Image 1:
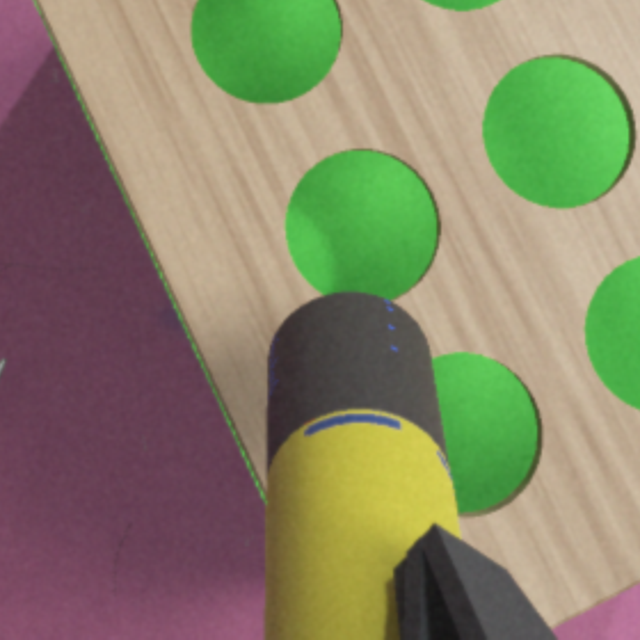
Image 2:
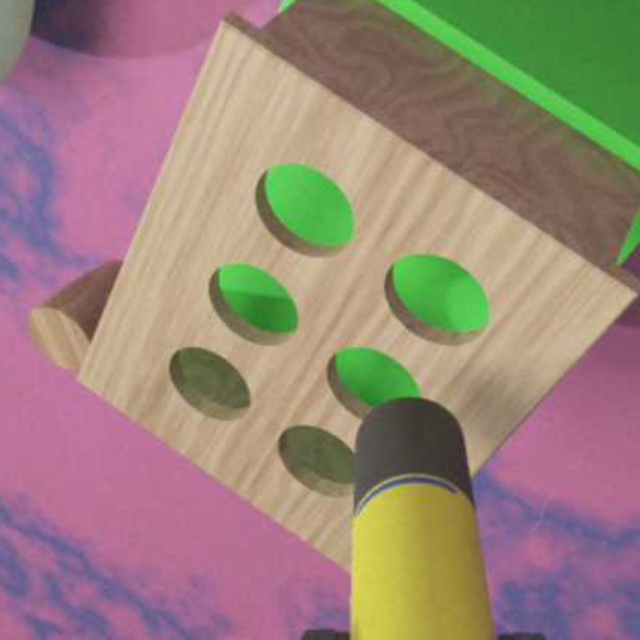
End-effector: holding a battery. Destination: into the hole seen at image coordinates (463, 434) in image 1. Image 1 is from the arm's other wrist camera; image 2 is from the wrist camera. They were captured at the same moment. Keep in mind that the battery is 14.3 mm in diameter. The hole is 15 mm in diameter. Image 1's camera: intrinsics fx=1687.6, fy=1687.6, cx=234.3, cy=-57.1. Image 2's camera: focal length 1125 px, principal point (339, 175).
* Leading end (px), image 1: (349, 362)
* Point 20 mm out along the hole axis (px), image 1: (498, 458)
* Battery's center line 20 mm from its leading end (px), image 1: (359, 503)
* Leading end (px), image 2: (409, 444)
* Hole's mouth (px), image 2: (436, 300)
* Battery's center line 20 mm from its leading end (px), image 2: (416, 536)
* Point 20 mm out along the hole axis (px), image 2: (376, 398)
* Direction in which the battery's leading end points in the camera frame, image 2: [0.02, -0.30, 0.95]
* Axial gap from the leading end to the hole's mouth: 1.3 cm
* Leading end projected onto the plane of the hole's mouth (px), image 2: (444, 380)
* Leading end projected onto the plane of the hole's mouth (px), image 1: (338, 354)

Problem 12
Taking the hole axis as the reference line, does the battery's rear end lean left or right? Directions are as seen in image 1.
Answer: Left

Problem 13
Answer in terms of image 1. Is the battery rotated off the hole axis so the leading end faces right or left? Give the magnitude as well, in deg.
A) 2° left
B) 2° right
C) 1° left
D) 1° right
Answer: B

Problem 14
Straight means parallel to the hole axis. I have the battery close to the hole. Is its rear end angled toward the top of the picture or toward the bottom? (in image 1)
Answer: Bottom

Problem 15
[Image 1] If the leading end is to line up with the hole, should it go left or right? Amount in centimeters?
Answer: 1.2 cm right

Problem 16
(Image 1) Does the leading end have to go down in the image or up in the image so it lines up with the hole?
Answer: Down

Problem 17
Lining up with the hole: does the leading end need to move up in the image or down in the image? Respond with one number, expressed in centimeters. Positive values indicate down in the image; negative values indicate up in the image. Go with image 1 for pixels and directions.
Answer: 0.7
